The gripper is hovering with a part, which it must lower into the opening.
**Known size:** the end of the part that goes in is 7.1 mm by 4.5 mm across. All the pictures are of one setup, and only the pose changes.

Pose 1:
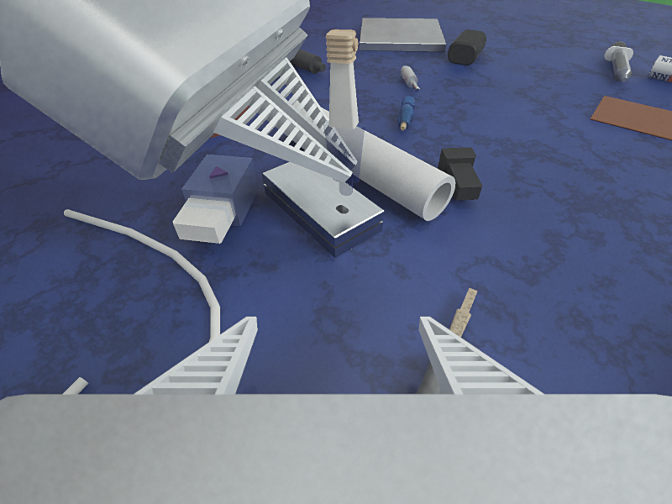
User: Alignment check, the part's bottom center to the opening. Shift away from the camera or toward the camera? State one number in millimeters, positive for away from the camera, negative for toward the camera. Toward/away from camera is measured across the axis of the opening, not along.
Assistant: 0.5
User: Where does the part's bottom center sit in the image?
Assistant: x=346, y=193
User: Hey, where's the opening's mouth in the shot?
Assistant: x=342, y=209
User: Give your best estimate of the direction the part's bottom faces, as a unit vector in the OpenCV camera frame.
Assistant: [0.05, 0.73, 0.69]

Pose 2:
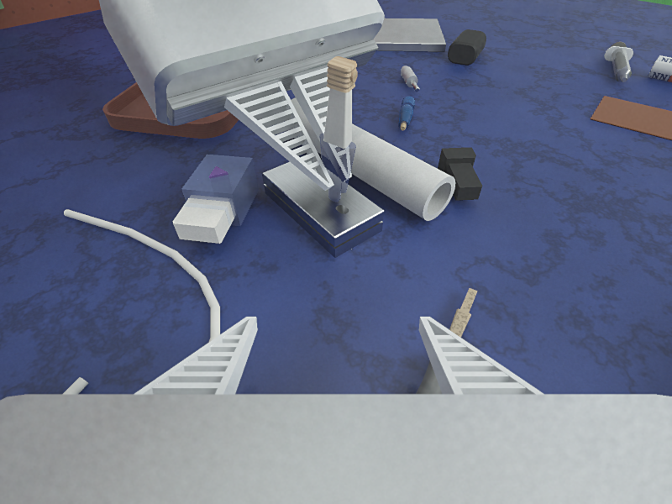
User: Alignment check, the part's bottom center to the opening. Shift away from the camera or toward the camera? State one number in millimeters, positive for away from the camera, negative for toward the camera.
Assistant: -8.5
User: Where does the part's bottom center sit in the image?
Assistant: x=334, y=199
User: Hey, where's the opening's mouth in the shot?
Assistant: x=342, y=209
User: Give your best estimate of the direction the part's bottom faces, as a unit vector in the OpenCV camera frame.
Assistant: [-0.05, 0.64, 0.77]
